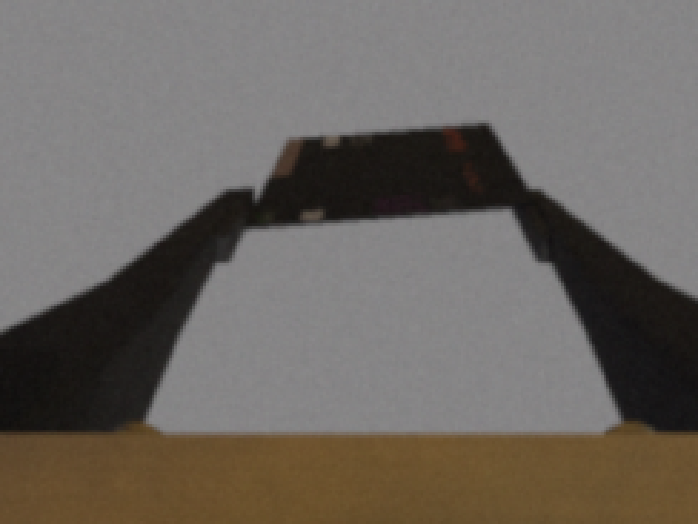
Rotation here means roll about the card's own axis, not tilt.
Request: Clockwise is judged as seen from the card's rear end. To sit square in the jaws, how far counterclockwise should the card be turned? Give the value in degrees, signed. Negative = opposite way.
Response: -5
